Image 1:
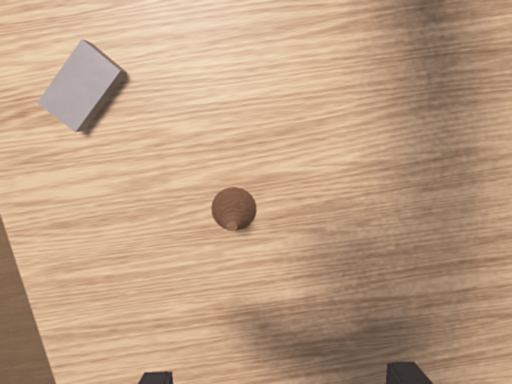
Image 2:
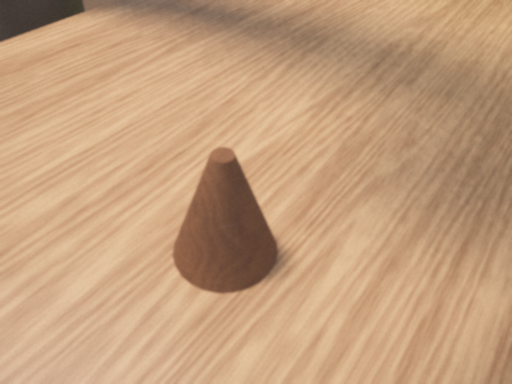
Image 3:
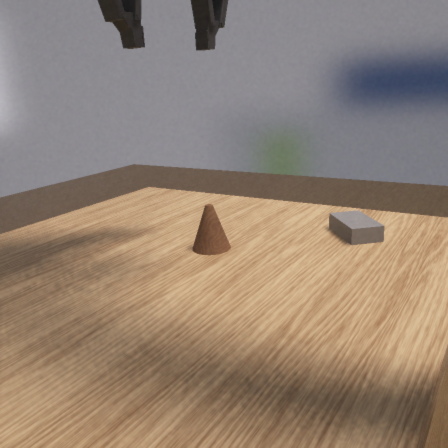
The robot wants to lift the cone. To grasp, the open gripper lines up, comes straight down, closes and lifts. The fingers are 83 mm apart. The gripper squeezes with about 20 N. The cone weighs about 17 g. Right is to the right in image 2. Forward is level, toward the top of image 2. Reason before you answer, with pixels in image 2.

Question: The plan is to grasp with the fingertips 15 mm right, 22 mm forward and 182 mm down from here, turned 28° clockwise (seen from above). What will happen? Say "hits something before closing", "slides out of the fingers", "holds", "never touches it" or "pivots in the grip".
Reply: Open fingertips: (227, 176) and (404, 140)
Their height above the table: 24 mm
Way in: a finger hits the cone at (214, 169).
Answer: hits something before closing
